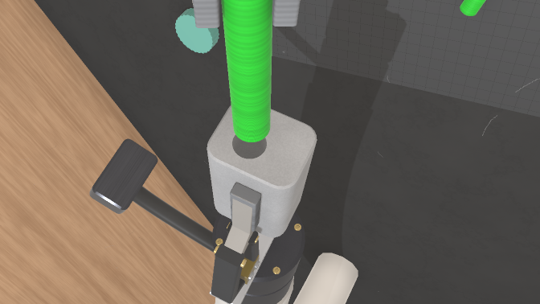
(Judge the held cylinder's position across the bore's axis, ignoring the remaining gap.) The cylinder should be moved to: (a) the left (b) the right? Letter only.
a

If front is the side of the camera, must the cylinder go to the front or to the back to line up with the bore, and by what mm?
To the back, 9.5 mm.

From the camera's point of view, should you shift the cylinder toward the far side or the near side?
The far side

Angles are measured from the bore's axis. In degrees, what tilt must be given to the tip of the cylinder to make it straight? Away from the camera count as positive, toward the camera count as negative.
+2.8°

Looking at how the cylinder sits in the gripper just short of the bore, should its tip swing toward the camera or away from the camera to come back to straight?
Its tip should swing 2.8° away from the camera.

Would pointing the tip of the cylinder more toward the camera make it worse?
Yes

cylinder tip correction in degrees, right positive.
-2.2
